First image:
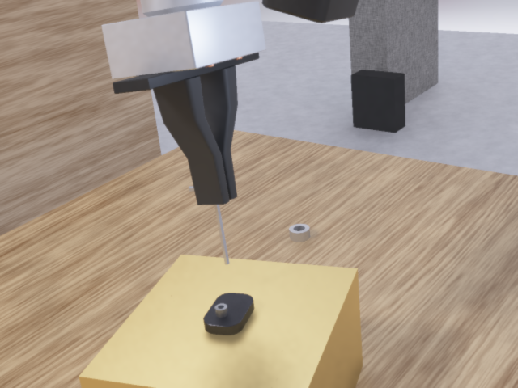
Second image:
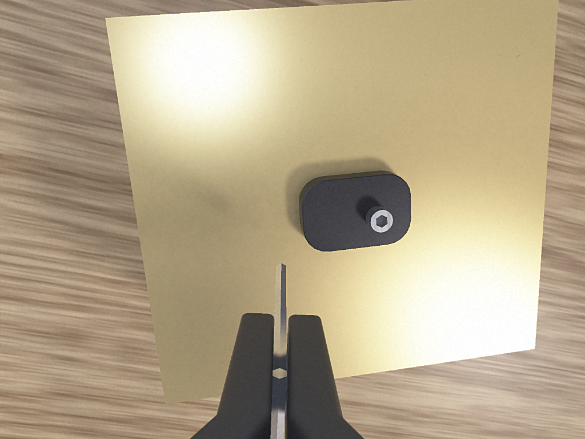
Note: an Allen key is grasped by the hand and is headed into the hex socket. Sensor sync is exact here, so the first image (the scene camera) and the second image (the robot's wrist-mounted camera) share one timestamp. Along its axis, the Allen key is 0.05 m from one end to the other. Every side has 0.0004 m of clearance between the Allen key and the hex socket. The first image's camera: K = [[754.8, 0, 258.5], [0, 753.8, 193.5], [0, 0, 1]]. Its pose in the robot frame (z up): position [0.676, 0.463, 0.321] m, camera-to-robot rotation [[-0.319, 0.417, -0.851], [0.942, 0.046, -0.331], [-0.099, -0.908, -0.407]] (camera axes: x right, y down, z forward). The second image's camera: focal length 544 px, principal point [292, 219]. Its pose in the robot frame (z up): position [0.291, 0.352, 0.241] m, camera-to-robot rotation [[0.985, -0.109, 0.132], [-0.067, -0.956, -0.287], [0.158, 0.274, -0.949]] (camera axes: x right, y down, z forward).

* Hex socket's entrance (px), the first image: [221, 306]
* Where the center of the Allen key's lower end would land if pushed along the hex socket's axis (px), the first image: [228, 276]
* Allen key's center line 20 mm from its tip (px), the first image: [221, 233]
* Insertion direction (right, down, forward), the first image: [0.10, 0.91, 0.41]
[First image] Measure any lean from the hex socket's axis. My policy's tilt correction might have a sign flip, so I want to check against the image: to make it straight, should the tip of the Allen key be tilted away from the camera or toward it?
The tip should be tilted away from the camera.
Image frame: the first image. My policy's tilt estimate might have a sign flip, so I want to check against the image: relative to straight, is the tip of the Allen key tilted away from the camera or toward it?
The tip is tilted toward the camera.
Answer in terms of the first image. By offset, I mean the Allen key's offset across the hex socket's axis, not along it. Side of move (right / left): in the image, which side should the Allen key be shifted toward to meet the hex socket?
Left
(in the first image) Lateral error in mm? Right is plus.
7.1 mm
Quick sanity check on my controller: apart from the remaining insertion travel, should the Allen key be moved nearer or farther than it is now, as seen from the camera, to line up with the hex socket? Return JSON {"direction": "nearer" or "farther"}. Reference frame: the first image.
{"direction": "nearer"}
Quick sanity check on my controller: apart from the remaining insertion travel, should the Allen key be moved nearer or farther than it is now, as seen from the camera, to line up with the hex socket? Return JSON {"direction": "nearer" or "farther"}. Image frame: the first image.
{"direction": "nearer"}
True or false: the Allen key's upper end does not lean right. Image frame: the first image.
true
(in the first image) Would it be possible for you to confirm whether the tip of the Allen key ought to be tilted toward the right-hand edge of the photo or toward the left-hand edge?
It ought to be tilted toward the left-hand edge.
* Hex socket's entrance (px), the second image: [381, 221]
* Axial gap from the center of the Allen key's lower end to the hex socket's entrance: 8.9 mm
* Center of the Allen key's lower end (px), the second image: [281, 267]
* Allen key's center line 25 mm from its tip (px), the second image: [280, 316]
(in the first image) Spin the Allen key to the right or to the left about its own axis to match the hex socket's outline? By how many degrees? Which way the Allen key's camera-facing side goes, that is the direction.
6° right
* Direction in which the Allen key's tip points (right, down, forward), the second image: [-0.01, -0.39, 0.92]
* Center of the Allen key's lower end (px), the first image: [227, 264]
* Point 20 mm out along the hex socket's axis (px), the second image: [404, 241]
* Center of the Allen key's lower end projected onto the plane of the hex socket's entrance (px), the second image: [277, 257]
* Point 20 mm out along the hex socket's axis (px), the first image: [216, 276]
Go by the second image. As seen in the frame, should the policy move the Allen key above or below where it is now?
Above
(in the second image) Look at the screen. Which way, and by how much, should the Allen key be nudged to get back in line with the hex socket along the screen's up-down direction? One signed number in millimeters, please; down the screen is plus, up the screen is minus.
-9.9 mm
